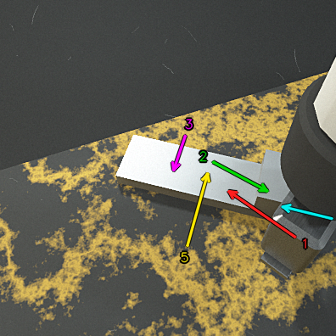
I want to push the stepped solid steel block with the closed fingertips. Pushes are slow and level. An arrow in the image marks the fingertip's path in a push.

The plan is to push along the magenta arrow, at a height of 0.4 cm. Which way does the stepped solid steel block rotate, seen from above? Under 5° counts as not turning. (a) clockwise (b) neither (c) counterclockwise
c
